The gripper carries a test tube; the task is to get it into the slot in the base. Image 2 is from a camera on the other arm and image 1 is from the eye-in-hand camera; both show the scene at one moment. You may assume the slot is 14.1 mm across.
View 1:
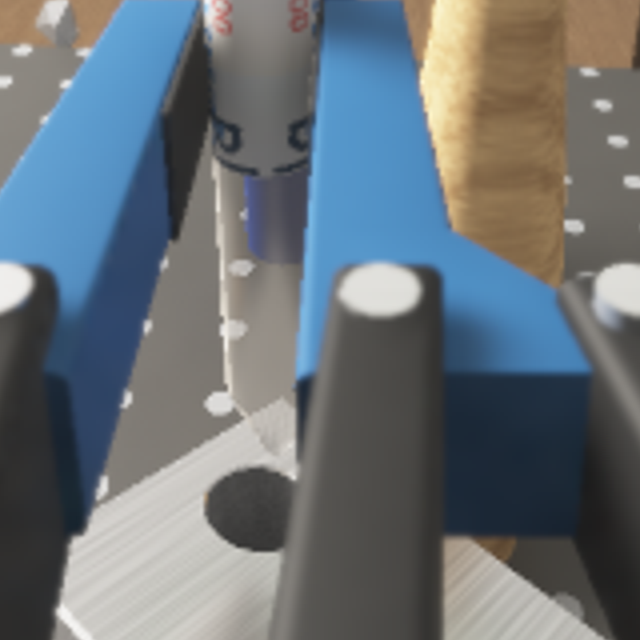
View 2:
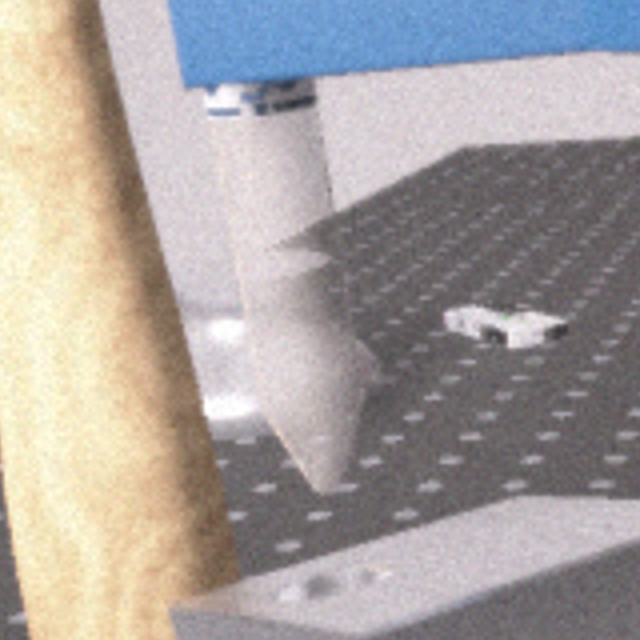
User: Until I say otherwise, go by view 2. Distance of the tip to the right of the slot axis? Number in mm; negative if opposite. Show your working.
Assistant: Tip at [328, 489], slot at [330, 583]
Gap along the axis ≈ 10.9 mm
Pushed straight in, it lands at [348, 579]
Its miss has a component of 18.0 px to the right
Scale that way ≈ 8.48 px/mm
Offset = 18.0 / 8.48 = 2.1 mm
Answer: +2.1
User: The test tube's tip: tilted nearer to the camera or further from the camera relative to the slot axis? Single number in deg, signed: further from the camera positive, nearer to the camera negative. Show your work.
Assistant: If it were straight, the test tube would be seen about 82° from end-on
It's seen about 71° from end-on
Its back end leans 82 - 71 = 11° nearer to the camera, so its tip points further from the camera
Answer: +11
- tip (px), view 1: [277, 446]
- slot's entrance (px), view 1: [260, 506]
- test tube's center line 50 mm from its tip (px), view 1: [264, 91]
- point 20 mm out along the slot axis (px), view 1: [282, 373]
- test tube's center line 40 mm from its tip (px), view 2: [268, 138]
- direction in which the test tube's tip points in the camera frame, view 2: [0.11, 0.90, 0.41]
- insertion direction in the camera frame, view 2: [0.18, 0.95, 0.24]
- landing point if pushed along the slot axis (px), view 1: [265, 518]
